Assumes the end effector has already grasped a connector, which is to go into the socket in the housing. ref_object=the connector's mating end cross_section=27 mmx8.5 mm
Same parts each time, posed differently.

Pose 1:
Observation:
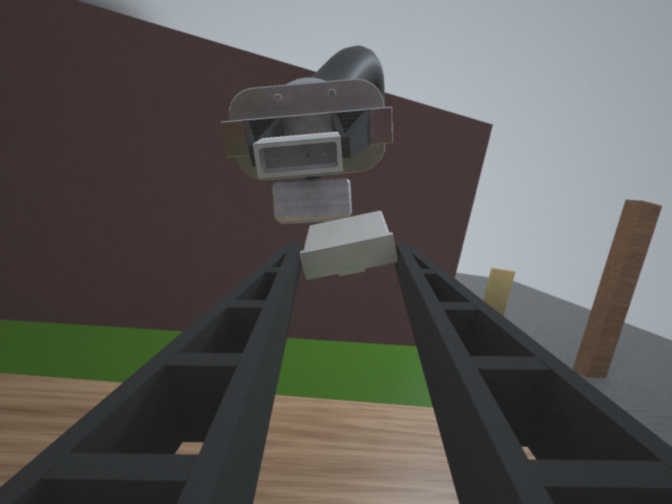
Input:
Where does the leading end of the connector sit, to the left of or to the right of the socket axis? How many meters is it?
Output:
right, 0.0171 m
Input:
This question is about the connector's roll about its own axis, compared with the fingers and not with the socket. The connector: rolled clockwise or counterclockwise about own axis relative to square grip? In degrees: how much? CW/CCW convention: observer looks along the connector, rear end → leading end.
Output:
counterclockwise, 13 degrees
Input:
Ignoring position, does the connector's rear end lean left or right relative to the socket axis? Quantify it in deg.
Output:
left, 3 degrees
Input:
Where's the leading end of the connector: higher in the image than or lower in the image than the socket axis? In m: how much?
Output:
lower, 0.0250 m
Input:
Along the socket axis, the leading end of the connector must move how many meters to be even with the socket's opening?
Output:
Hard to tell from nearly end-on: probably 0.0000 to 0.0140 m. A side view would settle it.

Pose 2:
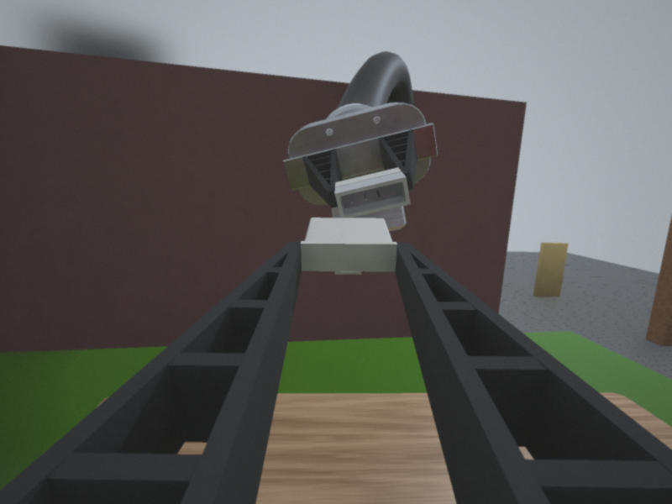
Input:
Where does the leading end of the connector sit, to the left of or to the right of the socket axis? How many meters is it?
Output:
left, 0.0120 m
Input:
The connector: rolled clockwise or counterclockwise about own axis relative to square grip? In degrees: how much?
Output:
0 degrees
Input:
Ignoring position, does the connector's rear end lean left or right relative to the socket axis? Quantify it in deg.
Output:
0 degrees
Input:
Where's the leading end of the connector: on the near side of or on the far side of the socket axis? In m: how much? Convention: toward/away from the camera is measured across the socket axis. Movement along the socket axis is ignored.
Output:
far side, 0.0026 m
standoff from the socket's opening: 0.0247 m

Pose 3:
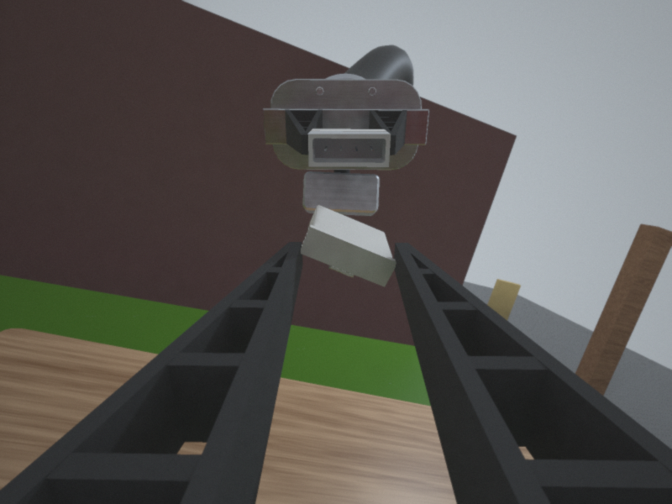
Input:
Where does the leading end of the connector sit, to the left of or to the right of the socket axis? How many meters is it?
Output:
left, 0.0006 m
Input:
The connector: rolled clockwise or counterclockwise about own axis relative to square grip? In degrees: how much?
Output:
clockwise, 23 degrees
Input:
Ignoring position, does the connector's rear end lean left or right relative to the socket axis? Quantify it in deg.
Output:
0 degrees
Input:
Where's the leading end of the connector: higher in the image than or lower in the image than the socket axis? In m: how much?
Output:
lower, 0.0262 m
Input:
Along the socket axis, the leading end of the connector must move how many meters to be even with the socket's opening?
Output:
Hard to tell from nearly end-on: probably 0.0090 to 0.0240 m. A side view would settle it.

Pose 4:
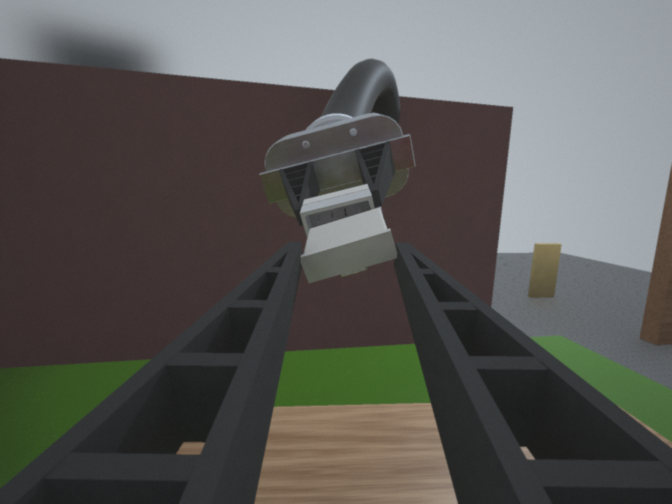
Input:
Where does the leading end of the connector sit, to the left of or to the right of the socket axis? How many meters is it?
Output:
right, 0.0029 m
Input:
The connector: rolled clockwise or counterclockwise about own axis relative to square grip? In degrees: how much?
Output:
counterclockwise, 18 degrees
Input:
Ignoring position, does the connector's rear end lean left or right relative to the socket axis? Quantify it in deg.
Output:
left, 1 degree
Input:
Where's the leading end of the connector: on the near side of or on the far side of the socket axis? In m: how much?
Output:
near side, 0.0013 m
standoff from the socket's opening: 0.0184 m

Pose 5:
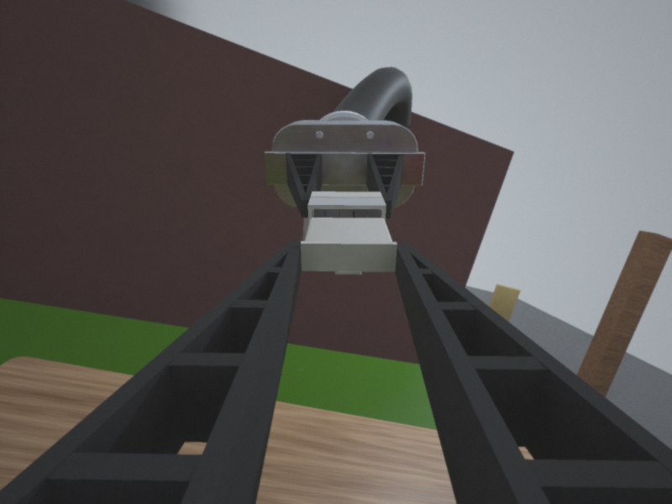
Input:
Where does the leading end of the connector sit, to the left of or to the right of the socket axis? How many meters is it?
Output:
0.0000 m
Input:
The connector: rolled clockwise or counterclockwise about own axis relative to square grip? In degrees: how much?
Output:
0 degrees
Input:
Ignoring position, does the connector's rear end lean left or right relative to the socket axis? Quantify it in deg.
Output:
0 degrees
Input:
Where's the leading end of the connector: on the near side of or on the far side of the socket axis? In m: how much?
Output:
0.0000 m
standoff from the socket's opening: 0.0107 m

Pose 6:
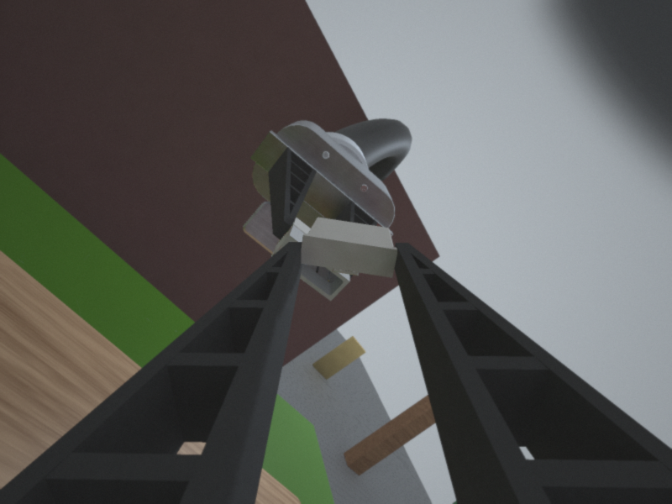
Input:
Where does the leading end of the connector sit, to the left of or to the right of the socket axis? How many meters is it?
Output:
right, 0.0144 m
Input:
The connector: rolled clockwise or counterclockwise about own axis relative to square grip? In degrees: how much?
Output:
clockwise, 8 degrees
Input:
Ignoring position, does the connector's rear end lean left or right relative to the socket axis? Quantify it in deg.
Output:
left, 4 degrees
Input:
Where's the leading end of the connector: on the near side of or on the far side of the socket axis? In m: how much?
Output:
near side, 0.0175 m
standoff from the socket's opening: 0.0033 m
